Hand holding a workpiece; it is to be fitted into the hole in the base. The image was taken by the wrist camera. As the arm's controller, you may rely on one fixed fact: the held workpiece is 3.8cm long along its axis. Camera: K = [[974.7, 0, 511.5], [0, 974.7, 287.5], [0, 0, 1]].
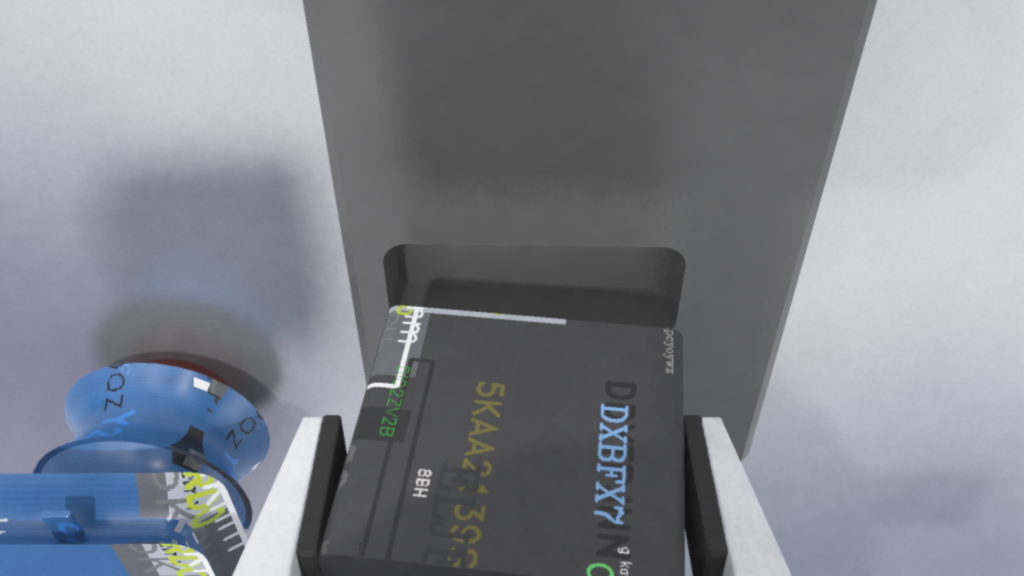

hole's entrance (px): [533, 292]
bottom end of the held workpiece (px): [533, 354]
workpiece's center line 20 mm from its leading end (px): [517, 472]
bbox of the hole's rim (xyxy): [380, 243, 688, 338]
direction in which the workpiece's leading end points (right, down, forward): [0.12, -0.70, 0.70]
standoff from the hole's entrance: 12 mm
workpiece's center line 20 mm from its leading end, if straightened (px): [532, 472]
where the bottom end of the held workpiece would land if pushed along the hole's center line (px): [533, 293]

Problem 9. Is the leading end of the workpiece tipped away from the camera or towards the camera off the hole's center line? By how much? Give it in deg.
0 degrees

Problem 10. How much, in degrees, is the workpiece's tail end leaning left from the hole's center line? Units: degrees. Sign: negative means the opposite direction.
6

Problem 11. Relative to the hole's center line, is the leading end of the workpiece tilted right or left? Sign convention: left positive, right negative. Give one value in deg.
-6

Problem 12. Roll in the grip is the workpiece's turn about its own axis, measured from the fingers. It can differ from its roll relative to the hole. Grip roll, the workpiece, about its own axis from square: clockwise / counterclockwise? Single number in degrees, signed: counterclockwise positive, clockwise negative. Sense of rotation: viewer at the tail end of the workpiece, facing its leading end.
0

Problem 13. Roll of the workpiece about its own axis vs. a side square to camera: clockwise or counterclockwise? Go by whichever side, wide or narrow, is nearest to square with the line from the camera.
counterclockwise

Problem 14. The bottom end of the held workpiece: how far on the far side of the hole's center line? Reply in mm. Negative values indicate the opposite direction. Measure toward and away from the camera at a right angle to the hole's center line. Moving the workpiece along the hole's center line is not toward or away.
0
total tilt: 6 degrees
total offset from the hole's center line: 0 mm
